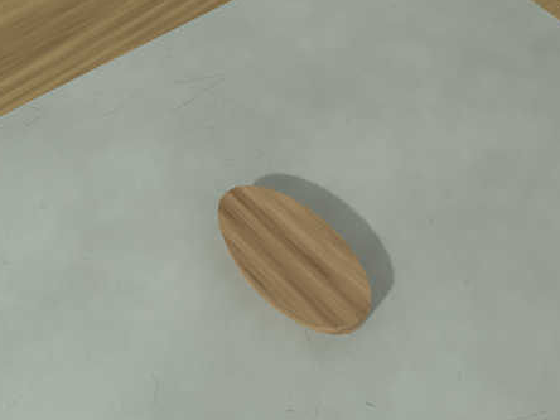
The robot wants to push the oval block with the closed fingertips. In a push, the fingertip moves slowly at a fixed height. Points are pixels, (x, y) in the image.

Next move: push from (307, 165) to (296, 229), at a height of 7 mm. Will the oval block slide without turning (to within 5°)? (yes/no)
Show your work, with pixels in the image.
In the image, it goes mostly down.
The center of mass is at (292, 257).
The push's line passes through the center of mass.
Pushing down, through the center of mass, slides it with almost no turn.
Answer: yes
